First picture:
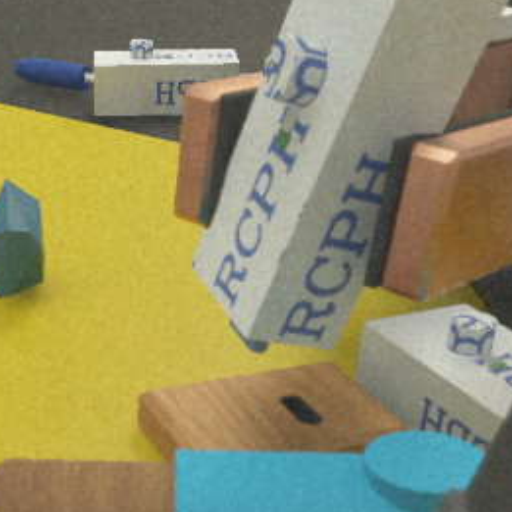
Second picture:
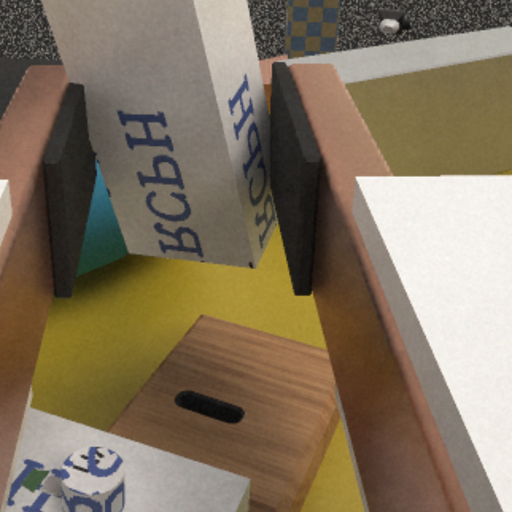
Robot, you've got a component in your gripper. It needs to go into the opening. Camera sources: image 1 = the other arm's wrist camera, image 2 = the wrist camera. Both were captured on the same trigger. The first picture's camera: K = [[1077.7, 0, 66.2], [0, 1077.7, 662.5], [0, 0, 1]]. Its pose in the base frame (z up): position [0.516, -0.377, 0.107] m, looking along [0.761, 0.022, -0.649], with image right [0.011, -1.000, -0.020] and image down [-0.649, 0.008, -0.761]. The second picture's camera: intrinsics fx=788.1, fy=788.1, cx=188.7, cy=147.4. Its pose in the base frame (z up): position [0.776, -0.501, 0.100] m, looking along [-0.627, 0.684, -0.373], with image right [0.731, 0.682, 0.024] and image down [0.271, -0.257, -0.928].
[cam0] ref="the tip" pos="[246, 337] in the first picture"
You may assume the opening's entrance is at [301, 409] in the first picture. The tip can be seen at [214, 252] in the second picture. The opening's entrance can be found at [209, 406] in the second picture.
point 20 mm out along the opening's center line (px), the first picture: [314, 308]
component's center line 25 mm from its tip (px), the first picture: [309, 195]
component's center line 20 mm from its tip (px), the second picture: [190, 164]
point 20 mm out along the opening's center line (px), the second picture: [213, 306]
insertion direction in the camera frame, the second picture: [-0.02, 0.93, 0.37]
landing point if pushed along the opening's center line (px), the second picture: [210, 343]
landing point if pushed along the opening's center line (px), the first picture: [236, 440]

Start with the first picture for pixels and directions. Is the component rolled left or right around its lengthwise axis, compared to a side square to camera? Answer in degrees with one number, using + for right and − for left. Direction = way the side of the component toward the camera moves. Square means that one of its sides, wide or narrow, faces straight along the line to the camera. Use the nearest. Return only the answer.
+35.3

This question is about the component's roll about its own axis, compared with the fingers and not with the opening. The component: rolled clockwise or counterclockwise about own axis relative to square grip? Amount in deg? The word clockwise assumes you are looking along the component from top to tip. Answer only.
23.7° clockwise

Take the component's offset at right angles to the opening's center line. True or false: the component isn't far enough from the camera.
True

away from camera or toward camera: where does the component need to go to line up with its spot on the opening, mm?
away from camera, 14.0 mm

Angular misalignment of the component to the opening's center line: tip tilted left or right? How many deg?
18.0° left

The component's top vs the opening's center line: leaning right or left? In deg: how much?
18.0° right
